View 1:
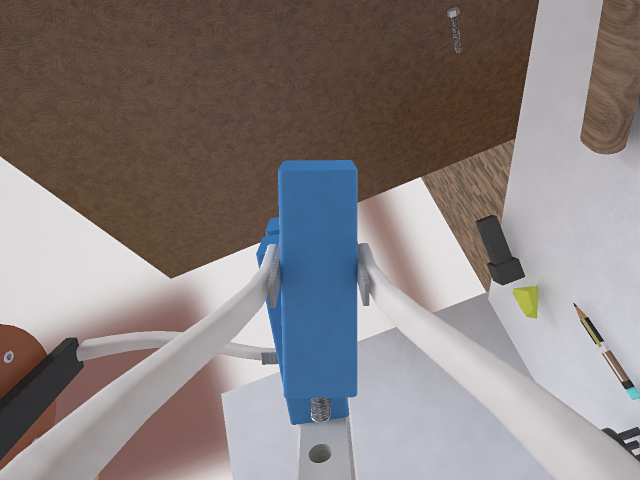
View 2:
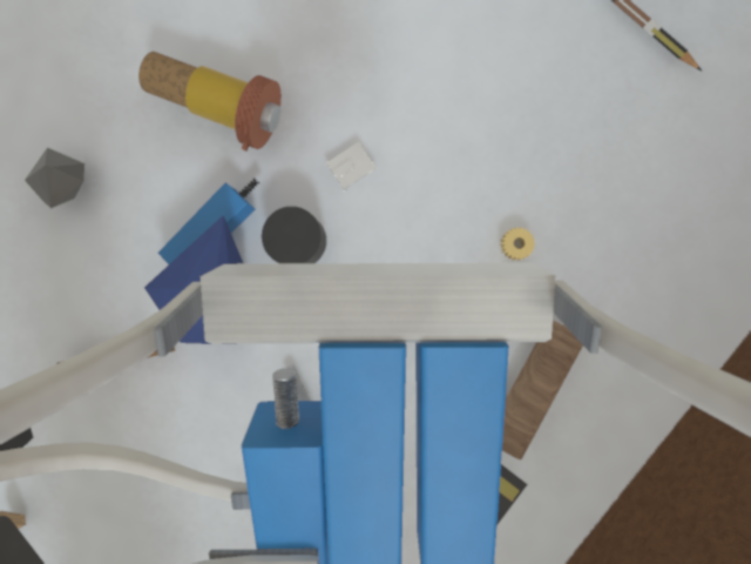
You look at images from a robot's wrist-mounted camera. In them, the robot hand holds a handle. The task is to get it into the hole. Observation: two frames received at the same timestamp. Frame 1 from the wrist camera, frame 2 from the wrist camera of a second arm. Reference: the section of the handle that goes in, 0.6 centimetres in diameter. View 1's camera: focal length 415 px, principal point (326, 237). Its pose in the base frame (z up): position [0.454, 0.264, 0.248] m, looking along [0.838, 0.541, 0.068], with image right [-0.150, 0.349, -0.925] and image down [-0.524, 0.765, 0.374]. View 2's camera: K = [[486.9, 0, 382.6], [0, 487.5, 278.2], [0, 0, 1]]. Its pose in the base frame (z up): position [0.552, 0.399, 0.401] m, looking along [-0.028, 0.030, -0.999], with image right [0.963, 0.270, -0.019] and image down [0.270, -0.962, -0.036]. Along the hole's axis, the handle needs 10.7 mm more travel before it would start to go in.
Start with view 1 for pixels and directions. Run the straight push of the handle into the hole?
No. Tilt the handle's rear end 9° to the left, pivoting on its tip. Shift the handle 2.3 mm to the left and 2.8 mm toward the viewer. Then slide it straight in.
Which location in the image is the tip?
(320, 416)
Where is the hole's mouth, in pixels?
(320, 453)
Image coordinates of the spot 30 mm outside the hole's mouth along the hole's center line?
(303, 369)
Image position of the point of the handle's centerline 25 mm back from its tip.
(319, 343)
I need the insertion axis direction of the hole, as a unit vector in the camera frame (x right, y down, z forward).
[0.16, 0.94, 0.30]
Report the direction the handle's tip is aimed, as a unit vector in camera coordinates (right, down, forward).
[0.01, 0.95, 0.30]
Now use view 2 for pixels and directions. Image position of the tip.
(283, 373)
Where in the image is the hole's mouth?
(267, 335)
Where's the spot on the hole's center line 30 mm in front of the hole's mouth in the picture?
(273, 447)
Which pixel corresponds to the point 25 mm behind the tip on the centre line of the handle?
(290, 454)
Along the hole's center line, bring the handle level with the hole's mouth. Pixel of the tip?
(282, 332)
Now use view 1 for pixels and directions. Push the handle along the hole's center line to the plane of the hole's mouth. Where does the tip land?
(326, 444)
